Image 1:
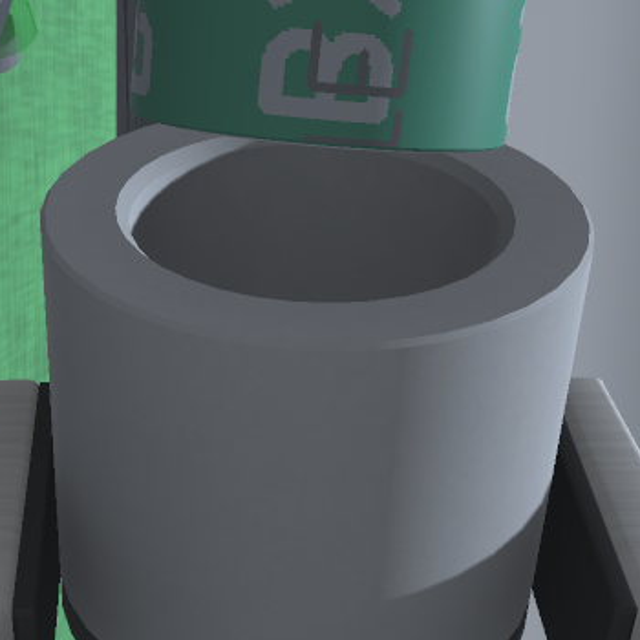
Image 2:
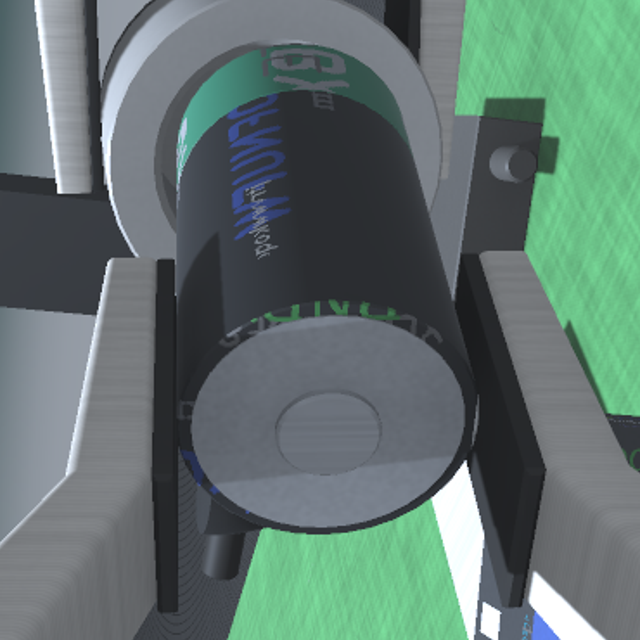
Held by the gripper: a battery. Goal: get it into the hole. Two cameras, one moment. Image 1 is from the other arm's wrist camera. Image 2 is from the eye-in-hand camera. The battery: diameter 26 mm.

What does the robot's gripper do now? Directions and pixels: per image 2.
Tilt the battery's rear end 4° to the right and 17° toward the top of the picture, pivoting on its leading end. Shift the battery 3.3 mm toward the bottom of the picture. Then push it straight in.
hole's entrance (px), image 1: [313, 206]
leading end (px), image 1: [315, 130]
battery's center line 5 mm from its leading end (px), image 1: [323, 56]
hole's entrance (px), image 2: [276, 163]
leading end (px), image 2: [290, 147]
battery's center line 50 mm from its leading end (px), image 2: [327, 427]
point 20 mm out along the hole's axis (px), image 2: [303, 202]
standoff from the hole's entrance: 7.3 mm
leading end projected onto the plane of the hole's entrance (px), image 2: [281, 136]
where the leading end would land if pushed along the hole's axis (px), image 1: [309, 226]
